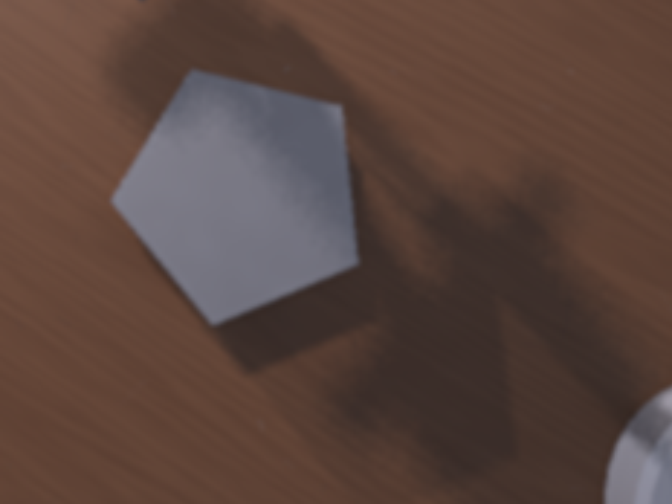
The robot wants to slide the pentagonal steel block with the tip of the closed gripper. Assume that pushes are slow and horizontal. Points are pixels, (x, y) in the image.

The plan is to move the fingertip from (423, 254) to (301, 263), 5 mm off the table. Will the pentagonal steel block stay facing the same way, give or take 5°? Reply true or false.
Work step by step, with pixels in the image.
In the image, it goes mostly left.
The center of mass is at (236, 189).
The push's line passes below the center of mass.
Pushing left, below the center of mass, turns it clockwise.
Answer: false
